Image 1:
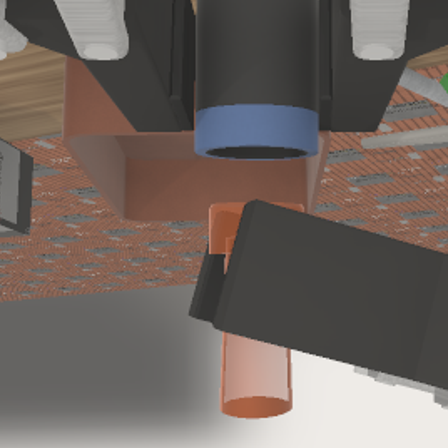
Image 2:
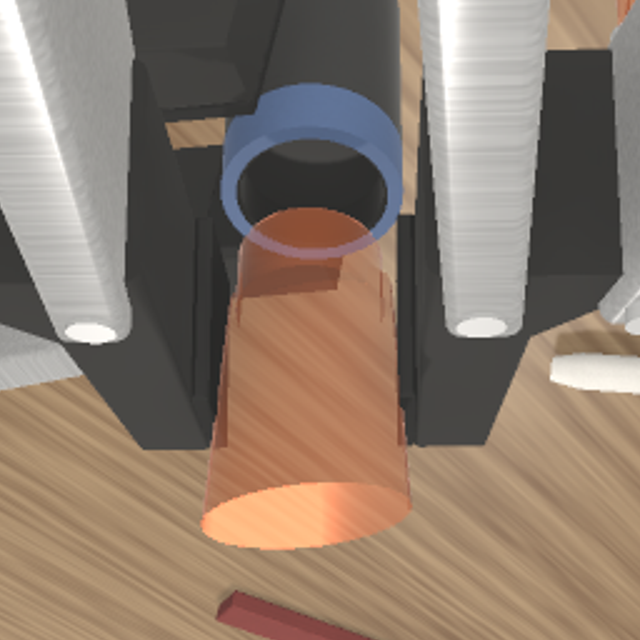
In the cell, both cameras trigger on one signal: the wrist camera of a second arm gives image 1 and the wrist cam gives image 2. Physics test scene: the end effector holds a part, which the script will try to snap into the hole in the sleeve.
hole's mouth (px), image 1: [257, 153]
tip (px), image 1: [256, 205]
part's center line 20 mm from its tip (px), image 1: [256, 312]
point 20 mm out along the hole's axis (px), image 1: [256, 259]
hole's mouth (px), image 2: [312, 196]
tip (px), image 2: [310, 256]
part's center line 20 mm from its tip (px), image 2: [307, 388]
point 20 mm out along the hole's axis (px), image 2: [309, 321]
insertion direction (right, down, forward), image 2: [0.00, -0.89, 0.46]
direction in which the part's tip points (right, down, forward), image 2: [0.00, -0.89, 0.46]
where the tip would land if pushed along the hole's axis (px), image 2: [312, 196]
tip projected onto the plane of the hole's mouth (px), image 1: [257, 153]
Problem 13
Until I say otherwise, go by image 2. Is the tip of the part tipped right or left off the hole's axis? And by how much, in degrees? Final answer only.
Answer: 0°
